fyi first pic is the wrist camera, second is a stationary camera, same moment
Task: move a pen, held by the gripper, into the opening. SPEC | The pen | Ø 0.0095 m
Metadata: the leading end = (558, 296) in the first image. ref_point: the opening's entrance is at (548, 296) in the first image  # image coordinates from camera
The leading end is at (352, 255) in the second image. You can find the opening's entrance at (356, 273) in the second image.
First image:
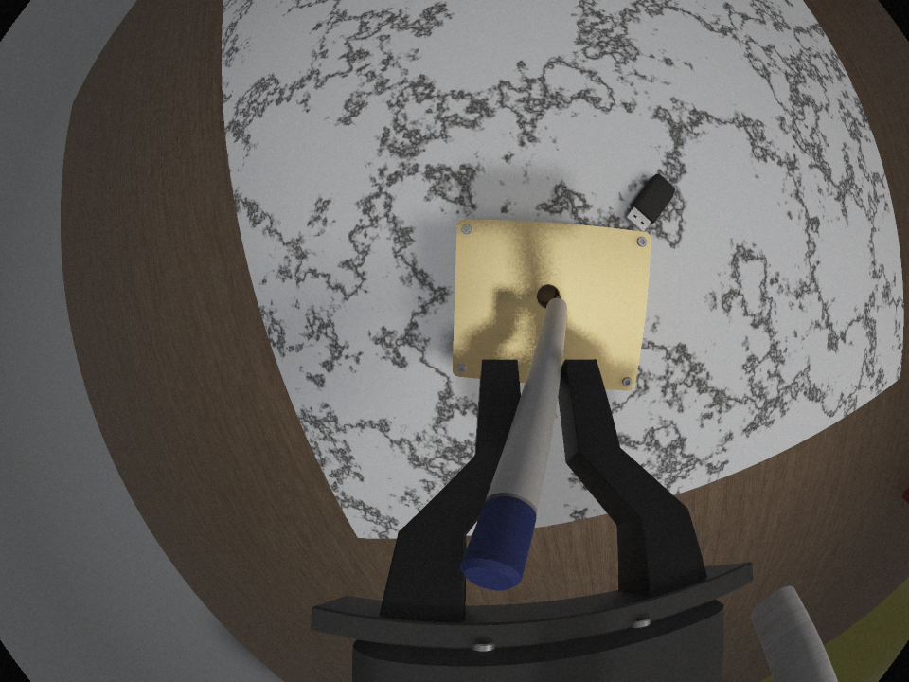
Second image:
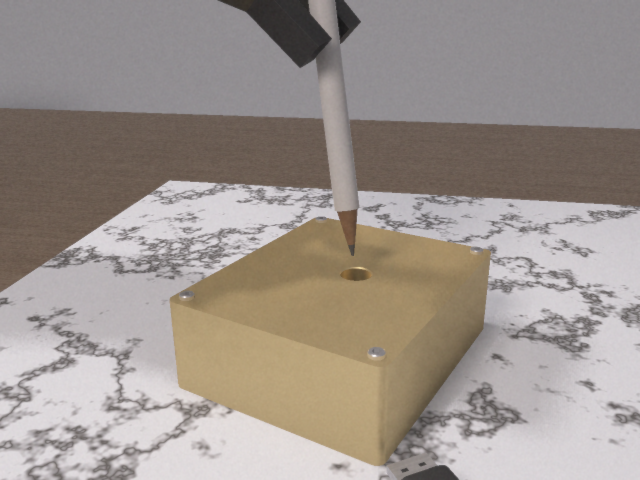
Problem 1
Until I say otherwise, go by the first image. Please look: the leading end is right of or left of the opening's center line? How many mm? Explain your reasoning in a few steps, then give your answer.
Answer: Leading end at (558, 296), opening at (548, 296)
Gap along the axis ≈ 9.7 mm
Pushed straight in, it lands at (557, 295)
Its miss has a component of 9.2 px right
Scale that way ≈ 1.87 px/mm
Offset = 9.2 / 1.87 = 4.9 mm
So: 4.9 mm right

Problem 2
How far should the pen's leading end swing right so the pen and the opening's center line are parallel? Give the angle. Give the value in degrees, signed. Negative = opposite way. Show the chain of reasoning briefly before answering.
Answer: Leading end at (558, 296)
50 mm back along its center line: (552, 335)
If it were straight, that would be at (570, 308)
The difference has a component of 16.4 px left
At about 2.74 px/mm, that's 16.4 / 2.74 = 6.0 mm
Its rear end leans asin(6.0 / 50) = 7° that way, so its leading end points right
So: -7

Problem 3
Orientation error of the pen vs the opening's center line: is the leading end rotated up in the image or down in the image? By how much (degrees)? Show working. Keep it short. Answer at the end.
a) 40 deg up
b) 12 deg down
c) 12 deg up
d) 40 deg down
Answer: Leading end at (558, 296)
50 mm back along its center line: (552, 335)
If it were straight, that would be at (570, 308)
The difference has a component of 28.6 px down in the image
At about 2.76 px/mm, that's 28.6 / 2.76 = 10.4 mm
Its rear end leans asin(10.4 / 50) = 12° that way, so its leading end points up in the image
So: c
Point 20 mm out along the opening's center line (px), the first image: (550, 300)
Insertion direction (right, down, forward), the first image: [0.22, -0.21, 0.95]
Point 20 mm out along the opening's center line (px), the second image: (356, 226)
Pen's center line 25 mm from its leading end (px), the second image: (344, 190)
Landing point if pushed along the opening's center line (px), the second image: (352, 278)
